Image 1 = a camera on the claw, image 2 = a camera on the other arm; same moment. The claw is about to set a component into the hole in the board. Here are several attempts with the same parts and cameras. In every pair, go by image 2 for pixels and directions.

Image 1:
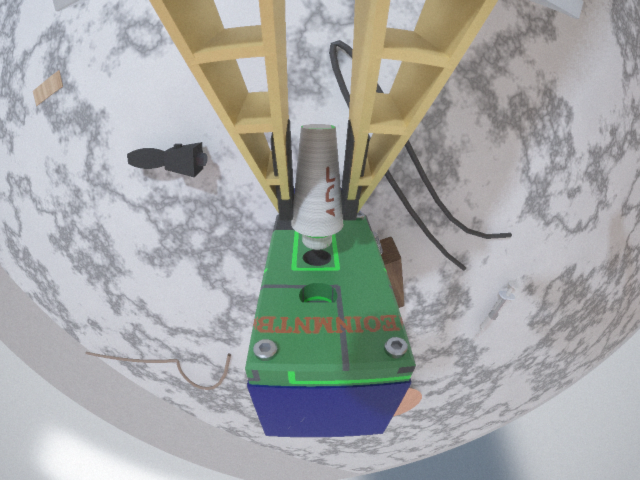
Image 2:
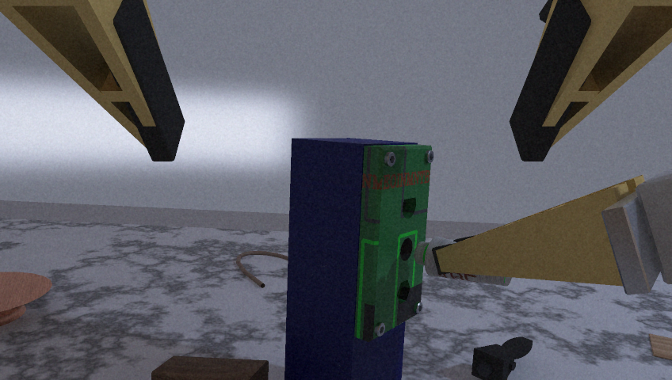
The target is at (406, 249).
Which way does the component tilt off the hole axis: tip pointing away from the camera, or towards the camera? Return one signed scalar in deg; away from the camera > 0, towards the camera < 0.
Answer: 0
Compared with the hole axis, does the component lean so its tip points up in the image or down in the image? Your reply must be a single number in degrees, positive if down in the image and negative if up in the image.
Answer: 0
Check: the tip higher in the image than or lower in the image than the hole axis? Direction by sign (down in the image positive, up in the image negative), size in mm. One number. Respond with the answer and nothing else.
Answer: 0
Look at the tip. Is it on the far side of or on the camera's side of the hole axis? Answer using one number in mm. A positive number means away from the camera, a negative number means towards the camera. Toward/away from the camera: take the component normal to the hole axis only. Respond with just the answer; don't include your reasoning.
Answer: 0
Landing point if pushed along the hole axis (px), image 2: (406, 249)
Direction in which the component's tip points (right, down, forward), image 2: [-0.77, -0.13, 0.62]

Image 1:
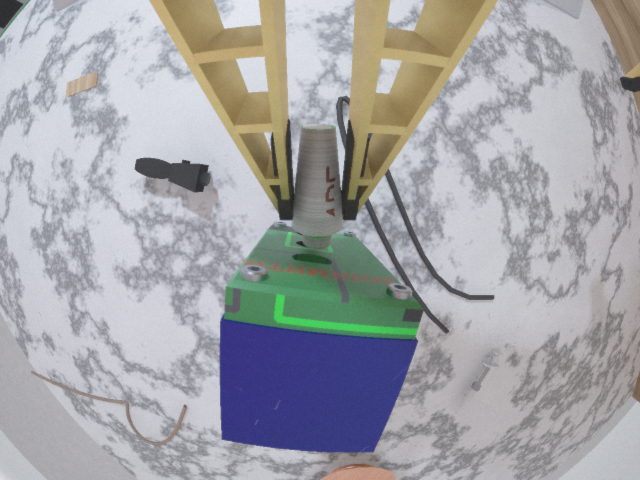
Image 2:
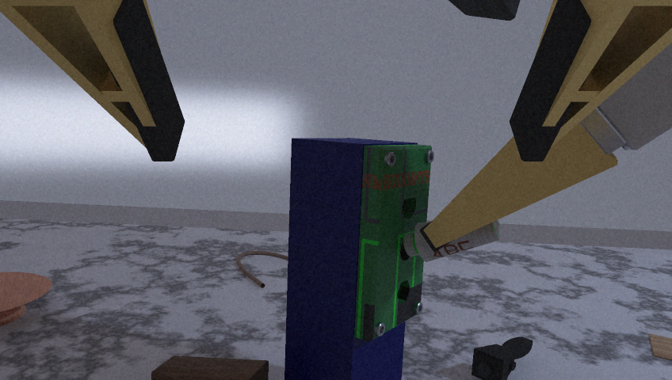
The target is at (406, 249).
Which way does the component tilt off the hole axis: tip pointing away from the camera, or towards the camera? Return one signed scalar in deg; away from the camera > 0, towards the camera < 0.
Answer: -2
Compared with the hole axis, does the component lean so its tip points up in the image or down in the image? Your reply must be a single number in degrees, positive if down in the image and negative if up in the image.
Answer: 22
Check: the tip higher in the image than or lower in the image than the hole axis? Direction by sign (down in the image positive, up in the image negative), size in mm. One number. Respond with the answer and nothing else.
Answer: -2
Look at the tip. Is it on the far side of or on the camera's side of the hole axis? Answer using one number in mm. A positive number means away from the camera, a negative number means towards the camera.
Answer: -3
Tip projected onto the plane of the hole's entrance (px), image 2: (404, 244)
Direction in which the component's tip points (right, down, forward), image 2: [-0.82, 0.24, 0.51]

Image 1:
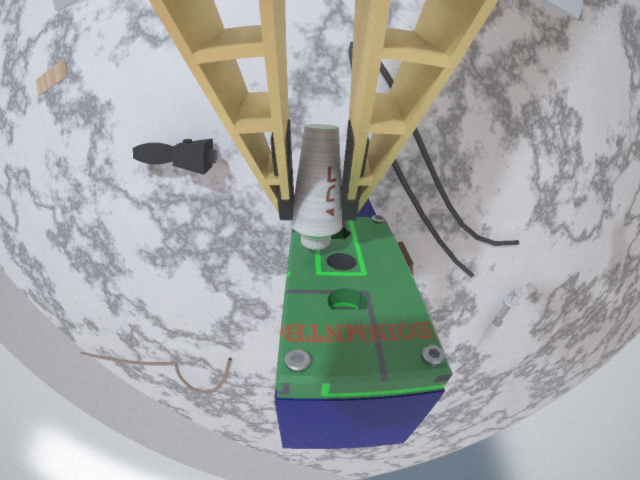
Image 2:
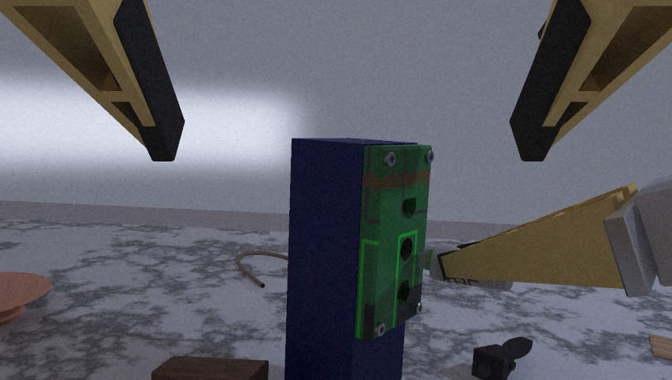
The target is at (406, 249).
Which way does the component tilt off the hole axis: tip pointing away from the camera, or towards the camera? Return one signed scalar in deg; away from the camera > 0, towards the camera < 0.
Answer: 1
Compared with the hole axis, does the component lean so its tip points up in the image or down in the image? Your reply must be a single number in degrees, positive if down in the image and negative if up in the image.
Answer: -1
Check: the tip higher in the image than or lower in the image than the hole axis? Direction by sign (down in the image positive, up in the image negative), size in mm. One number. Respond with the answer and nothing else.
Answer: 2
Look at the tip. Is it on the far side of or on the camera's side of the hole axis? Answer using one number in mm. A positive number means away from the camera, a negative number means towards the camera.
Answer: 11
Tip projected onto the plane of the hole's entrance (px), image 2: (415, 255)
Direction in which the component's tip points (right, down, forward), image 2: [-0.76, -0.13, 0.63]
